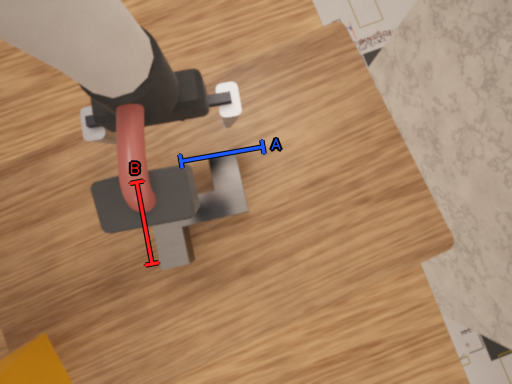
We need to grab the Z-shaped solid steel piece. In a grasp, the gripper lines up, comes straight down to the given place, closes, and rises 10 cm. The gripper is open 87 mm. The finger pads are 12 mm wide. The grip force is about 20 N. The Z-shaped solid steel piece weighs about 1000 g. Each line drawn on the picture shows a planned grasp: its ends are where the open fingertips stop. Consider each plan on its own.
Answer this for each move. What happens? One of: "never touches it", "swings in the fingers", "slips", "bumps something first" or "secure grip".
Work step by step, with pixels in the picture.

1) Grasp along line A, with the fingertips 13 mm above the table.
Open fingertips: [181, 161] and [262, 146]
Way in: clear.
The fingers overlap it by 15 mm from their tips.
Width at the pads: 27 mm
Once gripped, the pads press on it head-on.
Weight: about 1000 g
Center of mass: [201, 208], 60 mm horizontally from the middle of where it's gripped
That's more twist than the pads can resist.
Answer: swings in the fingers

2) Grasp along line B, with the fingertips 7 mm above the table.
Open fingertips: [136, 182] and [152, 263]
Way in: clear.
Between the pads: nothing. They close 9 mm to the side of it.
Answer: never touches it
